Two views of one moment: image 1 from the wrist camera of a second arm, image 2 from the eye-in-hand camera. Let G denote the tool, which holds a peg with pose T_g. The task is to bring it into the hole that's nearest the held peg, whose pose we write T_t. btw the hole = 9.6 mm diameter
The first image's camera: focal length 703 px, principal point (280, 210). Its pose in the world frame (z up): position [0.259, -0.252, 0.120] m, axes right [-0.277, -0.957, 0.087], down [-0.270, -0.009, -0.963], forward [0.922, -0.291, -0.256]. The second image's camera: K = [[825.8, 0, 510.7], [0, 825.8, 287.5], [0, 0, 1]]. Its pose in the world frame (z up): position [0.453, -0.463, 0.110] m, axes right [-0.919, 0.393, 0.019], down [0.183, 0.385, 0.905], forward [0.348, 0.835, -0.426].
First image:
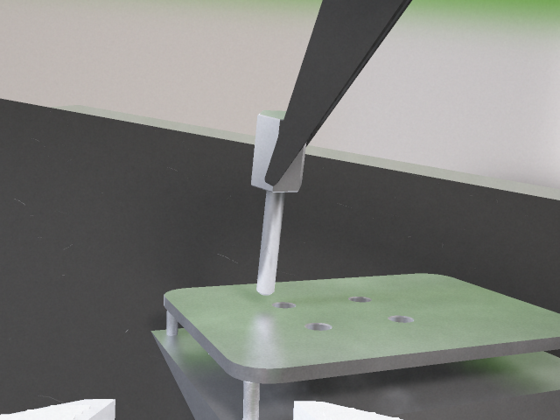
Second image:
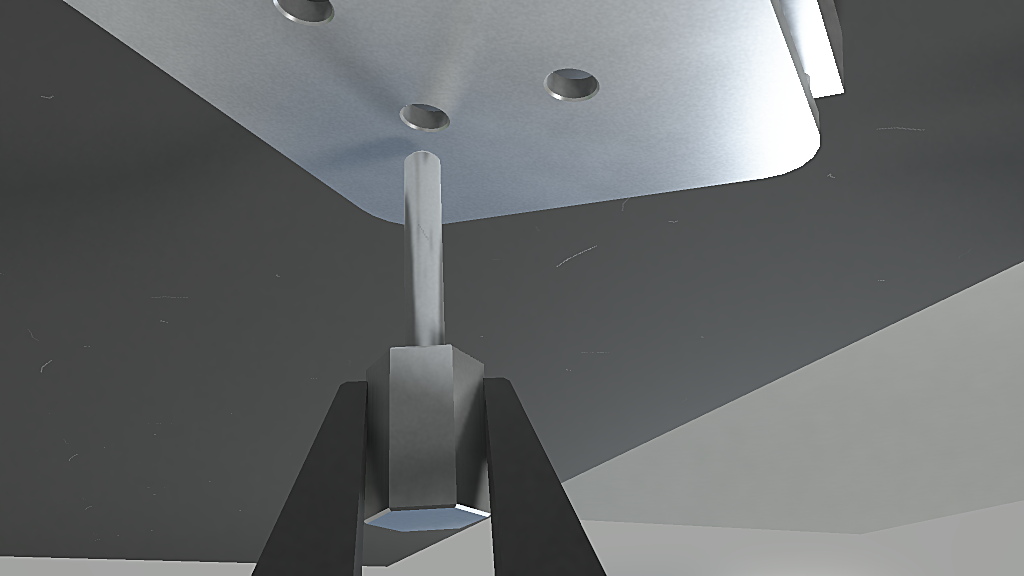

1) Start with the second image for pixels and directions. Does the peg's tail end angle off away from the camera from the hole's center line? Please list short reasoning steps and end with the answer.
If it were straight, the peg would be seen about 61° from end-on
It's seen about 54° from end-on
Its tail end leans 61 - 54 = 7° towards the camera, so its tip points away from the camera
Final answer: no
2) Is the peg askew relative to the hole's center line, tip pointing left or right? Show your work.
Tip at (422, 157)
50 mm back along its center line: (425, 377)
If it were straight, that would be at (382, 383)
The difference has a component of 40.2 px right
At about 5.28 px/mm, that's 40.2 / 5.28 = 7.6 mm
Its tail end leans asin(7.6 / 50) = 9° that way, so its tip points left
Final answer: left
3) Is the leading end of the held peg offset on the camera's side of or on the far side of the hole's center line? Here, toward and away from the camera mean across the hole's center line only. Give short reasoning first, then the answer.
The second image: tip at (422, 157), hole at (424, 118)
The first image: tip at (265, 292), hole at (283, 305)
Let g be the gap along the axis, d the offset away from the second image's camera, and s the offset to the right in the second image
s ≈ 0.9 mm
In the second image it looks 8.3 mm out along the axis: 0.85 g + 0.52 d = 8.3
In the first image it looks -8.2 mm across the axis (right is positive): -0.96 d - 0.29 s = -8.2
Solving: g = 4.7 mm, d = 8.3 mm
Final answer: far side
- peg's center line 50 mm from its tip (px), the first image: (277, 179)
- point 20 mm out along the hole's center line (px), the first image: (285, 258)
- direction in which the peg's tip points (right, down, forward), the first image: [-0.10, 0.95, 0.30]
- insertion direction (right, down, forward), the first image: [-0.03, 0.99, 0.12]
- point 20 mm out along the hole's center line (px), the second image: (409, 204)
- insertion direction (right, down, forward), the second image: [0.12, -0.93, 0.35]
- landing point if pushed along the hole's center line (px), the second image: (425, 139)
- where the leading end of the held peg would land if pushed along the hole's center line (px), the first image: (264, 303)
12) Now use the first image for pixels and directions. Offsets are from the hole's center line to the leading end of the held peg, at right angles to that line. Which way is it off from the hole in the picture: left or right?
Left
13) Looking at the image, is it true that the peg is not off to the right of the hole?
Yes
